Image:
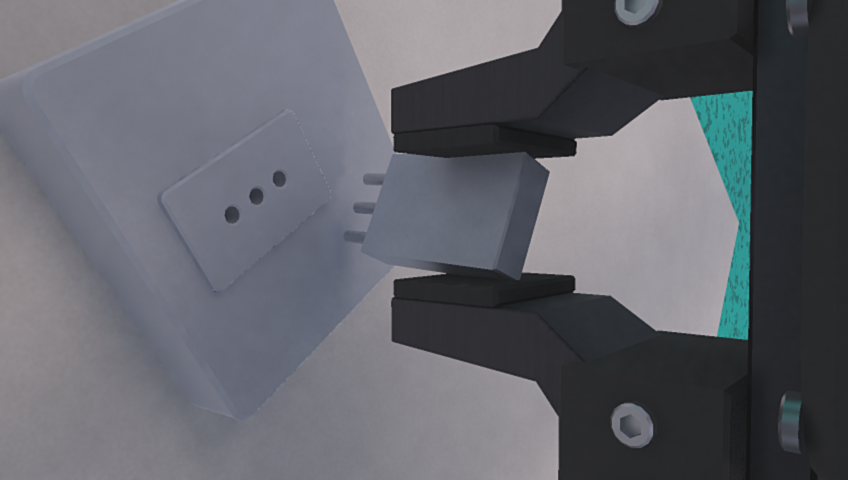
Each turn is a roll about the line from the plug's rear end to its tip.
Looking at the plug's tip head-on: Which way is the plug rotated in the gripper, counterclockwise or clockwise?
counterclockwise
